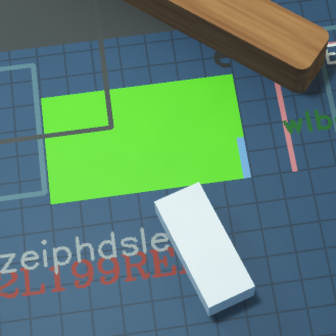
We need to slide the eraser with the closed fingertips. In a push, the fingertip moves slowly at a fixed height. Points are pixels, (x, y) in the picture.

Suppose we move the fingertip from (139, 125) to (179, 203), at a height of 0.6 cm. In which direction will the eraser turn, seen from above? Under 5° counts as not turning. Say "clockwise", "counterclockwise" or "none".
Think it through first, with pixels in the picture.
In the picture, it goes mostly down.
The center of mass is at (203, 248).
The push's line passes through the center of mass.
Pushing down, through the center of mass, slides it with almost no turn.
Answer: none
